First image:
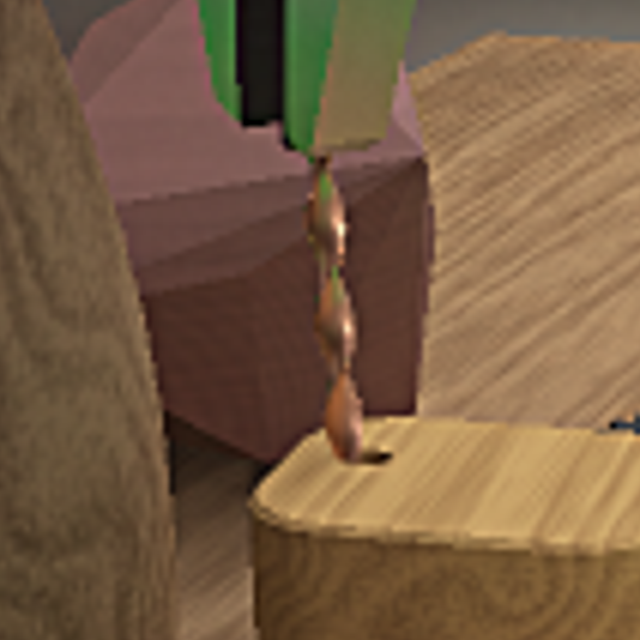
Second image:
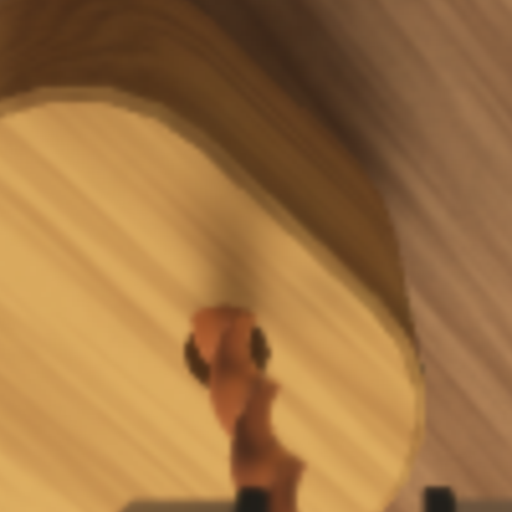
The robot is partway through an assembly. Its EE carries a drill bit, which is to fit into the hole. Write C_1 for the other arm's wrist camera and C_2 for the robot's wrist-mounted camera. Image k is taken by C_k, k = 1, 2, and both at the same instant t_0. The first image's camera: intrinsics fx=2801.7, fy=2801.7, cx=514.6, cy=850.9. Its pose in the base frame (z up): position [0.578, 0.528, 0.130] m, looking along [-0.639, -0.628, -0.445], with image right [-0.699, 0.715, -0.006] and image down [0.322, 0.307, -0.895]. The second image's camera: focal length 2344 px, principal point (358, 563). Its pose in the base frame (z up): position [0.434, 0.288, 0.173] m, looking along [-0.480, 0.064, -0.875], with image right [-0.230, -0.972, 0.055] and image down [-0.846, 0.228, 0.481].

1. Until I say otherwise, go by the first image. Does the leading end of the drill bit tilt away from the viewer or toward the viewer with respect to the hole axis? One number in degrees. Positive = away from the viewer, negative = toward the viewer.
-5
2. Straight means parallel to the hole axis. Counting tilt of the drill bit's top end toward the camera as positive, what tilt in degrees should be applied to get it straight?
5°
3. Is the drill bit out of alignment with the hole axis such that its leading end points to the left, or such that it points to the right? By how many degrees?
Right, 3°
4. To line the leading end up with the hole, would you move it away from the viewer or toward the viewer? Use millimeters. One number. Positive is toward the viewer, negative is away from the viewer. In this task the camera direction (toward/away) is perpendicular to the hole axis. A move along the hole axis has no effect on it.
-1
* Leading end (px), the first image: (346, 459)
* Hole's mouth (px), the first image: (366, 458)
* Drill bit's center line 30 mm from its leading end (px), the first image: (322, 189)
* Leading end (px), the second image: (223, 319)
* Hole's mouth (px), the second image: (227, 353)
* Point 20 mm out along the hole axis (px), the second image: (229, 489)
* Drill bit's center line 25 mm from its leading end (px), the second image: (273, 487)
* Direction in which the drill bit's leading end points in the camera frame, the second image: [-0.16, -0.47, 0.87]
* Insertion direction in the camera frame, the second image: [-0.06, -0.48, 0.87]
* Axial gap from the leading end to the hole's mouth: 0 mm
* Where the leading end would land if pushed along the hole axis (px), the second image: (223, 317)
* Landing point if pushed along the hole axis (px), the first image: (346, 462)
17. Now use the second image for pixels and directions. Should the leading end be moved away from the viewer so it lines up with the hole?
Yes
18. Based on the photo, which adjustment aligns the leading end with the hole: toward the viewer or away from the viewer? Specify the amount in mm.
Away, 3 mm
